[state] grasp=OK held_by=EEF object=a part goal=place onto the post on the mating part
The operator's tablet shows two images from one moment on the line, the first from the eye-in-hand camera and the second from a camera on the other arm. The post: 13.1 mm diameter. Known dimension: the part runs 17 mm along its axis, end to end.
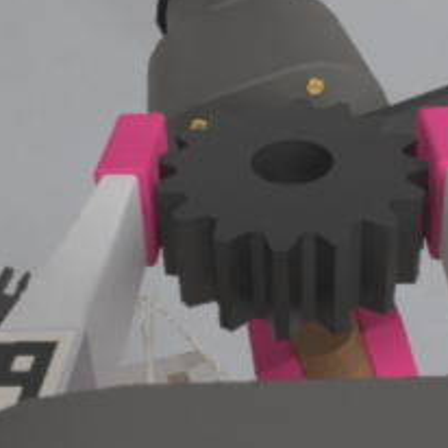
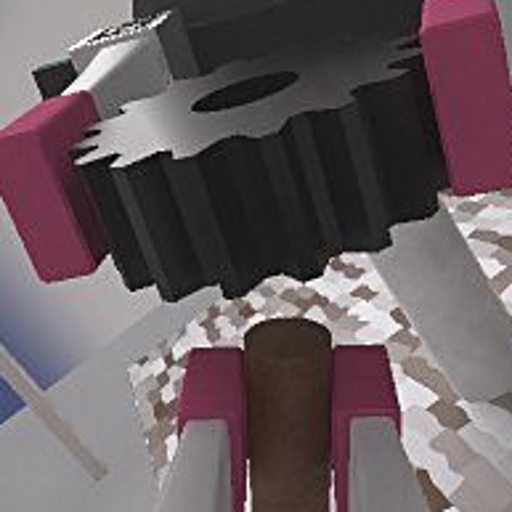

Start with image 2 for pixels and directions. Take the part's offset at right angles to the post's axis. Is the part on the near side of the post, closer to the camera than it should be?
Yes

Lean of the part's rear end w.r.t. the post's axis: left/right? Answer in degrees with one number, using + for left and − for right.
15.2

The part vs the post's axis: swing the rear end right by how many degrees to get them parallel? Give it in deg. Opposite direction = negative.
15.2

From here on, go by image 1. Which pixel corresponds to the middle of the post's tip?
(322, 326)

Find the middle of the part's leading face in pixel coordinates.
(293, 241)

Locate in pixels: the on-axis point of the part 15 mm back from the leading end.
(292, 171)

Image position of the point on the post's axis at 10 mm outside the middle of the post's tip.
(308, 289)

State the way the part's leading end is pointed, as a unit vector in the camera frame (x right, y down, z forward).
[0.01, 0.91, 0.41]

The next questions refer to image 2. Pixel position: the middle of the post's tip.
(287, 336)

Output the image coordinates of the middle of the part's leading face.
(283, 213)

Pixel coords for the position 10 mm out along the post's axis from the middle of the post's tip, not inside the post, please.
(286, 275)

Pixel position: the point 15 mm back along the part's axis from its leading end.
(250, 107)

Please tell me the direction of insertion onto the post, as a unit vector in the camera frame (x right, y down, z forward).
[0.01, 0.89, 0.45]

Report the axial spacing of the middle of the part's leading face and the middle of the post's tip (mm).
20 mm

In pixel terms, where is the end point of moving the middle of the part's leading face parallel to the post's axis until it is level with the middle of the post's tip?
(285, 343)

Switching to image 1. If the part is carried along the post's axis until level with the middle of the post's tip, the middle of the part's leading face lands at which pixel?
(321, 318)
